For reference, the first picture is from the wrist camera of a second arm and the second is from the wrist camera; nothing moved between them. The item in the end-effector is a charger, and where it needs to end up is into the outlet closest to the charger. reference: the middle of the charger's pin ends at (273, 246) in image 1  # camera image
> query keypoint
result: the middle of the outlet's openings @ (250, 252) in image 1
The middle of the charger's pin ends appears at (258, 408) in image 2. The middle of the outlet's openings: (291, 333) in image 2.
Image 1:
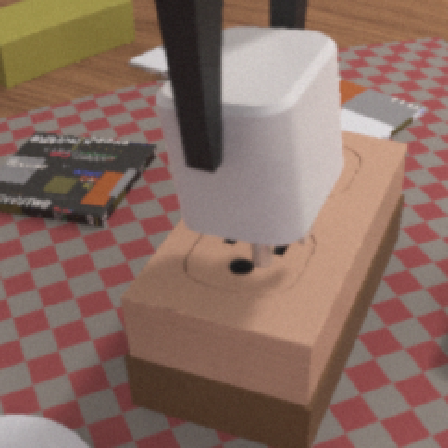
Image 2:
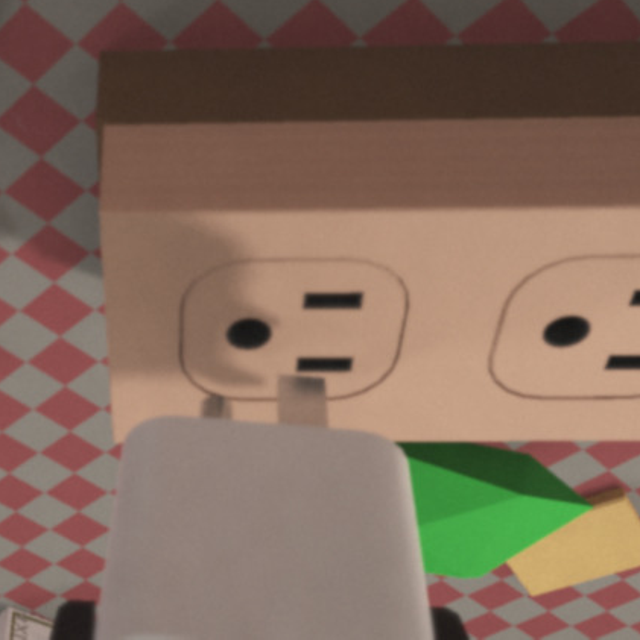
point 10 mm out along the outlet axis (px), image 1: (250, 219)
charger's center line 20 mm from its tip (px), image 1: (263, 176)
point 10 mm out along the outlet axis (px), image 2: (298, 388)
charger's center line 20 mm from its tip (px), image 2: (258, 523)
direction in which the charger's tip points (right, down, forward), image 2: [0.11, -0.57, 0.81]
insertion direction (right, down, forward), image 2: [0.02, -0.65, 0.76]
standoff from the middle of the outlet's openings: 7 mm
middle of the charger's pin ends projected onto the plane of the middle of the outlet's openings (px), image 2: (255, 370)
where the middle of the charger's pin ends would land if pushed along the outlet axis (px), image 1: (272, 270)

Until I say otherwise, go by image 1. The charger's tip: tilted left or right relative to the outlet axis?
right

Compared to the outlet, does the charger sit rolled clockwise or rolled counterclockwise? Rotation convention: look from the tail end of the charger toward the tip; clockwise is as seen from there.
clockwise

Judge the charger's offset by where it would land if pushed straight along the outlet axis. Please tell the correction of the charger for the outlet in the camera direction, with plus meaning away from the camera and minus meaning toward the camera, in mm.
+7 mm

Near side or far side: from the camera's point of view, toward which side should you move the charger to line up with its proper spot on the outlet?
Far side

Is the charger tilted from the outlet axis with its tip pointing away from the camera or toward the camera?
away

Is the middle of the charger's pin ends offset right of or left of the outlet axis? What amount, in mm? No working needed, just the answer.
5 mm right

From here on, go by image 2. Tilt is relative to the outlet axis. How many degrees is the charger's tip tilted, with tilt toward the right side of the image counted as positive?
4.1°

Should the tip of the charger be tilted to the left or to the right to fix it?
The tip should be tilted to the left.
